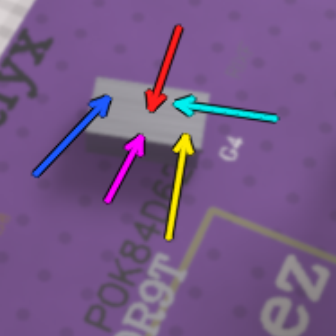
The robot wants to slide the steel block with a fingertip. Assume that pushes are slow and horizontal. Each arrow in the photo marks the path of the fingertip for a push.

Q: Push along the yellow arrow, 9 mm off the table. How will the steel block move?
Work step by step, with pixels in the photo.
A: The push goes from (168, 237) to (185, 136).
In the photo, it goes mostly up.
The center of mass is at (146, 122).
The push's line passes right of the center of mass.
Pushing up, right of the center of mass, turns it counterclockwise.
Answer: It slides, and turns counterclockwise by about 30° (seen from above).
